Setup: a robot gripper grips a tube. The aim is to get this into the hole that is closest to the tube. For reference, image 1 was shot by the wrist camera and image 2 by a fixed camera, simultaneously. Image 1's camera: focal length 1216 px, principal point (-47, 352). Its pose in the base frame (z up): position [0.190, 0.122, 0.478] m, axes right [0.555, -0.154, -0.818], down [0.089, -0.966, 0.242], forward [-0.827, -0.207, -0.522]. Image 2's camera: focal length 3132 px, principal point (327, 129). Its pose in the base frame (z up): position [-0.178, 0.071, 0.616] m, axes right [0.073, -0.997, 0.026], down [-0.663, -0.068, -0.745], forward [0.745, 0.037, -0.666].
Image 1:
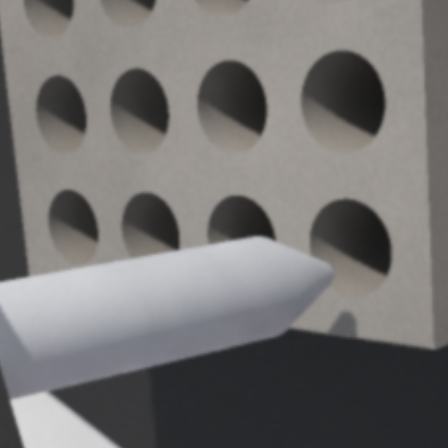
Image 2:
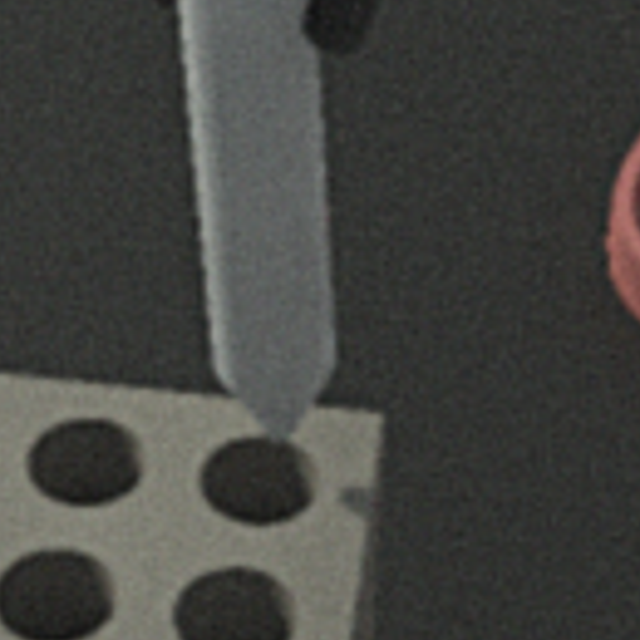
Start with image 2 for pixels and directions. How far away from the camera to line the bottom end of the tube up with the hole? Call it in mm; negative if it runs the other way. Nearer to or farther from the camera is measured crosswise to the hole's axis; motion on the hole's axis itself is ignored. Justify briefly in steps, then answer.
Image 2: tip at (280, 430), hole at (259, 480)
Image 1: tip at (324, 274), hole at (349, 248)
Let g be the gap along the axis, d the offset away from image 2's camera, and s the offset to the right in image 2
s ≈ 2.3 mm
In image 2 it looks 5.9 mm out along the axis: 0.67 g + 0.75 d = 5.9
In image 1 it looks 4.3 mm out along the axis: 0.64 g - 0.75 d + 0.14 s = 4.3
Solving: g = 7.5 mm, d = 1.1 mm
Final answer: -1.1

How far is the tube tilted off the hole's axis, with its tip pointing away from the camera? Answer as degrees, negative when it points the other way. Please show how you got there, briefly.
If it were straight, the tube would be seen about 43° from end-on
It's seen about 42° from end-on
Its back end leans 43 - 42 = 1° toward the camera, so its tip points away from the camera
Final answer: 1

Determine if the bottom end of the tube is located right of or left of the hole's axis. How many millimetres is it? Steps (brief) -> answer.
Tip at (280, 430), hole at (259, 480)
Gap along the axis ≈ 7.5 mm
Pushed straight in, it lands at (279, 472)
Its miss has a component of 19.5 px right
Scale that way ≈ 8.32 px/mm
Offset = 19.5 / 8.32 = 2.3 mm
Final answer: Right, 2.3 mm
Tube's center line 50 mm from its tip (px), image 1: (41, 333)
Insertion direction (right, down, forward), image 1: [0.82, -0.24, 0.52]
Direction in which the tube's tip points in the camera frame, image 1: [0.84, -0.18, 0.51]
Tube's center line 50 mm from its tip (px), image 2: (256, 122)
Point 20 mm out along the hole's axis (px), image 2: (261, 364)
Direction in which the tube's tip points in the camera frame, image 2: [0.04, 0.73, 0.68]
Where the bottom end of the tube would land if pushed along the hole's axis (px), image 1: (358, 263)
